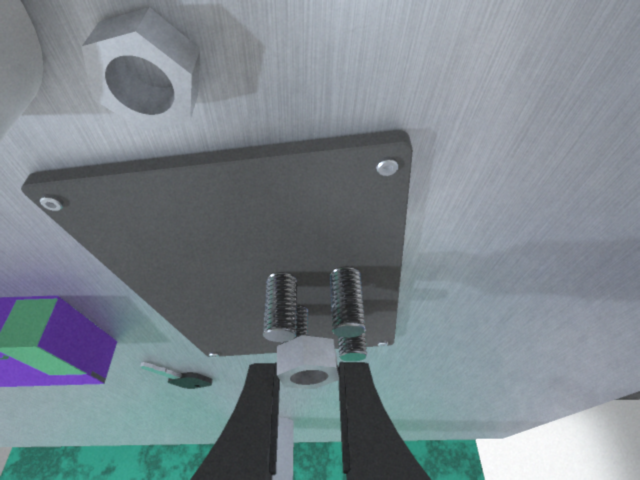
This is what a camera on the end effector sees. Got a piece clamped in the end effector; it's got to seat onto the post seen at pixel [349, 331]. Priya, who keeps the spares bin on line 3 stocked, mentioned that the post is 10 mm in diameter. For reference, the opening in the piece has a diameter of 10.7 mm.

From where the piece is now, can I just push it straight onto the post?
No. Tilt the piece's rear end 4° left and 5° farther from the camera, pivoting on its leading end. Shift the piece 12.3 mm right and 2.8 mm closer to the camera. Then slide it straight on.
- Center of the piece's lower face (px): (307, 348)
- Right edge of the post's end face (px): (365, 331)
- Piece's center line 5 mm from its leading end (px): (308, 365)
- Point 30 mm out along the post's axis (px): (357, 449)
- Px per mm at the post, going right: 3.4
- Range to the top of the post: 11.2 cm
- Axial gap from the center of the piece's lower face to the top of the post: 3.7 mm
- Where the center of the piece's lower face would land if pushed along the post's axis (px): (307, 336)
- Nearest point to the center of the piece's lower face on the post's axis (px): (349, 344)
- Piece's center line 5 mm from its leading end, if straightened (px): (307, 366)
